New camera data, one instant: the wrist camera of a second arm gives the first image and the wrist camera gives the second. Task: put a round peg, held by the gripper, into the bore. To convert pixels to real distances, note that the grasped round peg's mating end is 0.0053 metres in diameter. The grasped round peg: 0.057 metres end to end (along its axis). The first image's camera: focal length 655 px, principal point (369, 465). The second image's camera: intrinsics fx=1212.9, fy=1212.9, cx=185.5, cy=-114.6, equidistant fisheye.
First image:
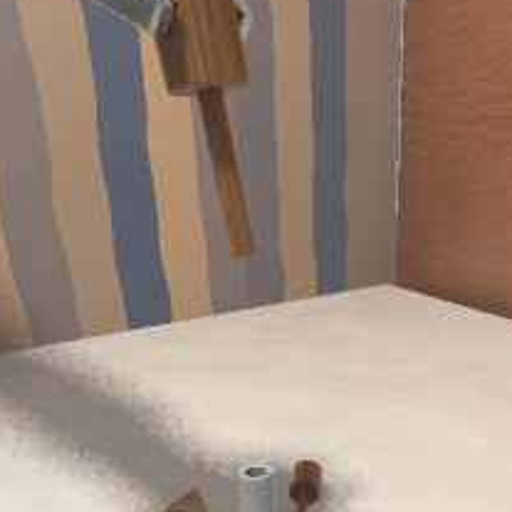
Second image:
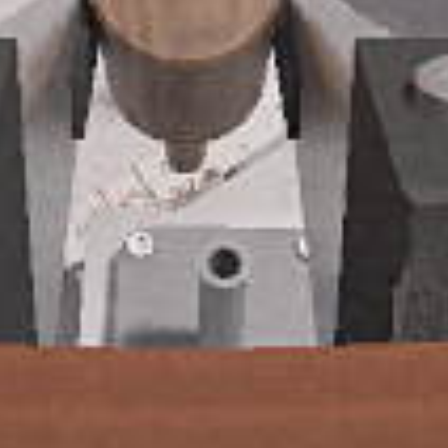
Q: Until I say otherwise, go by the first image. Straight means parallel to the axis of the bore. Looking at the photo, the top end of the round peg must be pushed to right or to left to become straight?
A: right
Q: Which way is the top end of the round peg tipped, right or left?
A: It's tipped left.
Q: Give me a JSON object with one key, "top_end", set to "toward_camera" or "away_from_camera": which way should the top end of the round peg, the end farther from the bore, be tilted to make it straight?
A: {"top_end": "toward_camera"}
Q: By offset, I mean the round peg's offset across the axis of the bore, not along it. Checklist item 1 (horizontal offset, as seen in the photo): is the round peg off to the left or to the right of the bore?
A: Right
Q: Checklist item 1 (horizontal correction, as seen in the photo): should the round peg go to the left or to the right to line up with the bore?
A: Left
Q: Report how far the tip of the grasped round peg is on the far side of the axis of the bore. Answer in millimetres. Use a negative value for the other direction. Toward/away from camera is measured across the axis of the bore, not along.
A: 6.7
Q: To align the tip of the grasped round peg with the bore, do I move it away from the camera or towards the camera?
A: Towards
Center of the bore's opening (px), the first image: (255, 471)
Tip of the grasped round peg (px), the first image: (243, 256)
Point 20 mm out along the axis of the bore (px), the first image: (249, 397)
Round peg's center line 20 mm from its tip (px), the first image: (223, 158)
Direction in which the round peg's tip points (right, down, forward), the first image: [0.14, 0.90, 0.40]
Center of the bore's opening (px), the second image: (224, 262)
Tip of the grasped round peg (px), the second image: (185, 154)
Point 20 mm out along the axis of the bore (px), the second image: (225, 218)
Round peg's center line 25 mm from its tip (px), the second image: (185, 93)
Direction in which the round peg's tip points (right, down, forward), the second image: [0.00, 0.47, 0.88]
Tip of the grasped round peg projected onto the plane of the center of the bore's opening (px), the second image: (190, 283)
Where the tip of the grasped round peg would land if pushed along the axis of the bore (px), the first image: (259, 458)
